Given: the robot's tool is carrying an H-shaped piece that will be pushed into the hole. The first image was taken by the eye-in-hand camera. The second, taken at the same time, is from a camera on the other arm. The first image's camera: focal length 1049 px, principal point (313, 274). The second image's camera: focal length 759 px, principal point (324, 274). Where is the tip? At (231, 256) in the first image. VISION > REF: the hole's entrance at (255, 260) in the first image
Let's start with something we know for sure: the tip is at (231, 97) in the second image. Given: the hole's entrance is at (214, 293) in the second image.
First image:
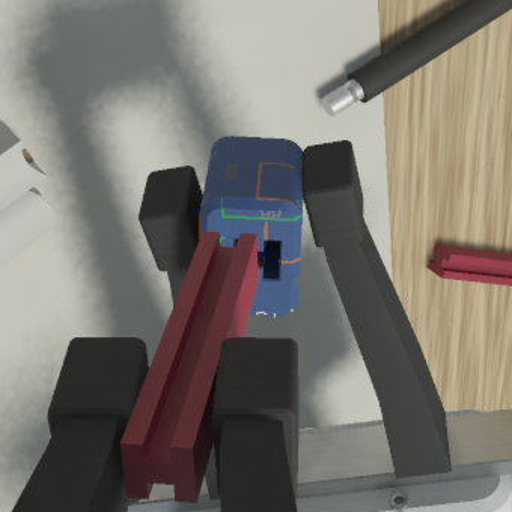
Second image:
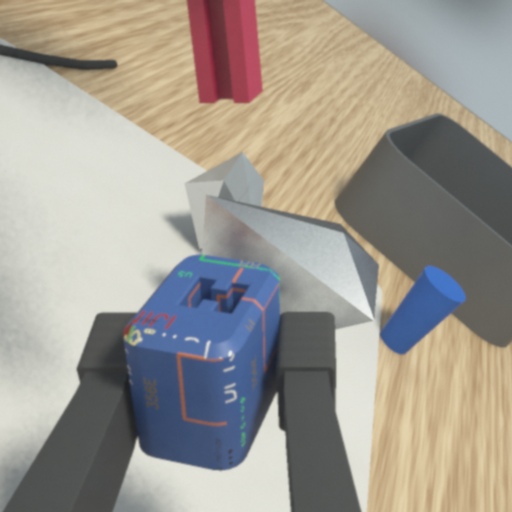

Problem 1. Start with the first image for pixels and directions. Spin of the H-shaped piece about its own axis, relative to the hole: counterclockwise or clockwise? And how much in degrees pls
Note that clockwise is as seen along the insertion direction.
3 degrees counterclockwise

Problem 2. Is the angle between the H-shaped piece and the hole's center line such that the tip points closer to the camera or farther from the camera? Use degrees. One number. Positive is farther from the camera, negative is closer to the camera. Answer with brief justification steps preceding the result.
Tip at (231, 256)
50 mm back along its center line: (162, 462)
If it were straight, that would be at (201, 486)
The difference has a component of 18.4 px closer to the camera
At about 5.6 px/mm, that's 18.4 / 5.6 = 3.3 mm
Its back end leans asin(3.3 / 50) = 4° that way, so its tip points farther from the camera
Final answer: 4

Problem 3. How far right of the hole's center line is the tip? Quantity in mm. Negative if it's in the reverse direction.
-4.5

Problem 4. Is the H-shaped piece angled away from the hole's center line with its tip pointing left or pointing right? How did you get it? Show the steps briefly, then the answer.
Tip at (231, 256)
50 mm back along its center line: (162, 462)
If it were straight, that would be at (201, 486)
The difference has a component of 40.6 px left
At about 8.13 px/mm, that's 40.6 / 8.13 = 5.0 mm
Its back end leans asin(5.0 / 50) = 6° that way, so its tip points right
Final answer: right

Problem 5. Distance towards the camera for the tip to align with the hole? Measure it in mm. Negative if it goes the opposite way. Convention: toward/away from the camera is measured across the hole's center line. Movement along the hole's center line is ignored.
-19.7

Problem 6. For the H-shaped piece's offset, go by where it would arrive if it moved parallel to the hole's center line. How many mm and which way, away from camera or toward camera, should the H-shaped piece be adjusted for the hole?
19.7 mm away from the camera.
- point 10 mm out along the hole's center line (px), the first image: (253, 290)
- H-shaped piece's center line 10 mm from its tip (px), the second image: (225, 37)
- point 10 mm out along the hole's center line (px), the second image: (211, 241)
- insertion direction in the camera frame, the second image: [-0.03, 0.85, 0.52]
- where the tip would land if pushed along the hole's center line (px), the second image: (237, 236)
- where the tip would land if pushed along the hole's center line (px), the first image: (241, 171)

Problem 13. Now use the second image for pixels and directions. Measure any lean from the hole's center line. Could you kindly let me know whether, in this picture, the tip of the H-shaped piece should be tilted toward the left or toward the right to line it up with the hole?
The tip should be tilted toward the left.

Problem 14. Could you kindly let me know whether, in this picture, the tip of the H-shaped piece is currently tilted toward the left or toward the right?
The tip is tilted toward the right.
